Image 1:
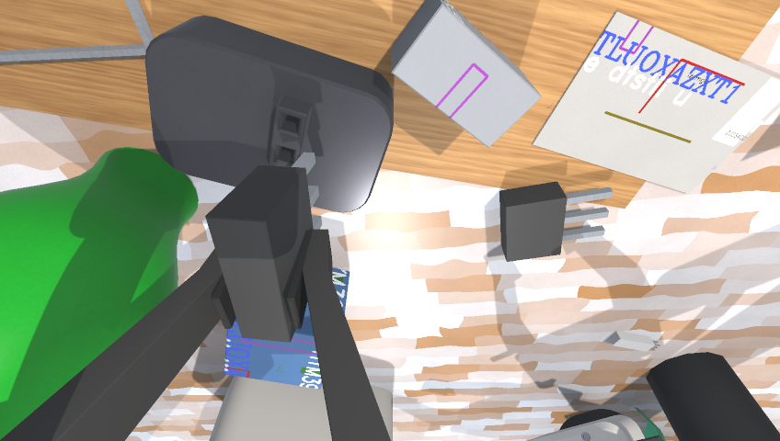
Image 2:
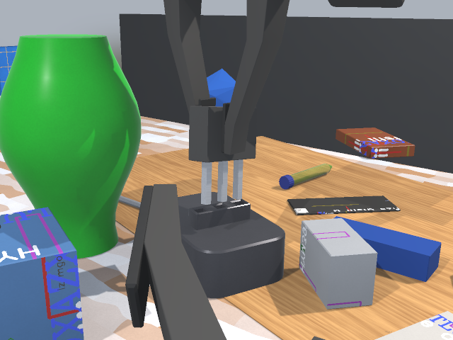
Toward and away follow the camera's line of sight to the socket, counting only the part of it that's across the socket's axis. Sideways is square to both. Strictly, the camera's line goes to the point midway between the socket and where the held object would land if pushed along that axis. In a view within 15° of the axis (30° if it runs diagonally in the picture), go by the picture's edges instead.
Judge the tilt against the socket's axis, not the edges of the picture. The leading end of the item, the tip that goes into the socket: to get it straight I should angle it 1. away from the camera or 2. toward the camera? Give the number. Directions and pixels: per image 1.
2
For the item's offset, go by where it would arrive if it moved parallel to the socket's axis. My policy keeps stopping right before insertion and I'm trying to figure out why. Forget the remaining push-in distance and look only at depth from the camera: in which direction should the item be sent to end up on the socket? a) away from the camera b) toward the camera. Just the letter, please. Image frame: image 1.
b
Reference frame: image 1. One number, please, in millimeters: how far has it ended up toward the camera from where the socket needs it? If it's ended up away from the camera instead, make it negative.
-3.9 mm
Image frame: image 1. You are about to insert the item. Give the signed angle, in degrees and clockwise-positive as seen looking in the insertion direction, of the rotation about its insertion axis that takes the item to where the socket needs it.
+18°
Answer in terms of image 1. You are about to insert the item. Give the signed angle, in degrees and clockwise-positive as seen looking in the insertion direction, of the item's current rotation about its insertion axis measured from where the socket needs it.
-18°
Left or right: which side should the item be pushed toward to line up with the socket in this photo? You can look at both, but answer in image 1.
left
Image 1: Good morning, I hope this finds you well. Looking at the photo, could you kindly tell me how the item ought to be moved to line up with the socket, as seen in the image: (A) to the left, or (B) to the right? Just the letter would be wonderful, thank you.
A
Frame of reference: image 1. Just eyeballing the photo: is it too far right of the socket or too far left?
It's too far right.
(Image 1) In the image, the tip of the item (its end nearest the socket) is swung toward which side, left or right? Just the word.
right
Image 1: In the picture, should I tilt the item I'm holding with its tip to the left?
Yes
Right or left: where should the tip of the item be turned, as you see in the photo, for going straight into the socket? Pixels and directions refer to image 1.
left
